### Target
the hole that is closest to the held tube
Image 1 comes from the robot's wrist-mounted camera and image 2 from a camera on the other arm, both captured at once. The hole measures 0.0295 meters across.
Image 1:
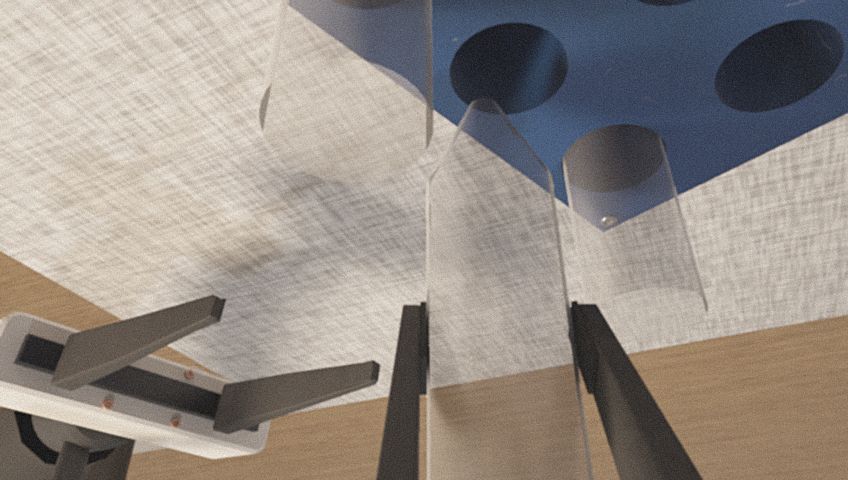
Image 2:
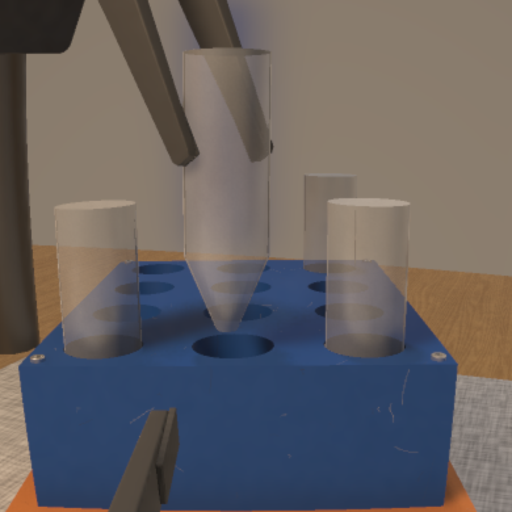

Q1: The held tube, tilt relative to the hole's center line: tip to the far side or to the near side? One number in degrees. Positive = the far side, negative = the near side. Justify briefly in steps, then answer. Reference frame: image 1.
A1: Tip at [483, 108]
50 mm back along its center line: [495, 283]
If it were straight, that would be at [496, 280]
The difference has a component of 2.2 px to the far side
At about 2.51 px/mm, that's 2.2 / 2.51 = 0.9 mm
Its tail end leans asin(0.9 / 50) = 1° that way, so its tip points to the near side
So: -1
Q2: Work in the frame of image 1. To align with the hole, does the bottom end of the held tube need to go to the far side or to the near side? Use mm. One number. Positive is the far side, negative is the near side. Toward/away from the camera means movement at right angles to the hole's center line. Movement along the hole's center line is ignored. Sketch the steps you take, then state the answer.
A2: Image 1: tip at [483, 108], hole at [508, 72]
Image 2: tip at [227, 329], hole at [232, 345]
Let g be the gap along the axis, d the offset away from image 1's camera, and s the offset to the right in image 1
s ≈ -7.0 mm
In image 1 it looks 7.8 mm out along the axis: 0.66 g + 0.75 d + 0.02 s = 7.8
In image 2 it looks 5.7 mm out along the axis: 0.95 g - 0.19 d + 0.23 s = 5.7
Solving: g = 8.3 mm, d = 3.2 mm
So: -3.2
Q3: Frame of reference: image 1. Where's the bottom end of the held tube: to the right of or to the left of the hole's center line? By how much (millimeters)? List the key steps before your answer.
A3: Tip at [483, 108], hole at [508, 72]
Gap along the axis ≈ 8.3 mm
Pushed straight in, it lands at [481, 85]
Its miss has a component of 27.9 px left
Scale that way ≈ 3.99 px/mm
Offset = 27.9 / 3.99 = 7.0 mm
So: left, 7.0 mm
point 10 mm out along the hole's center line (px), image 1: [511, 100]
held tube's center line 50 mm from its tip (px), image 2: [226, 183]
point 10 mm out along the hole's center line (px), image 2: [232, 318]
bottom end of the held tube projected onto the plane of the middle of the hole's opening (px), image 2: [227, 352]
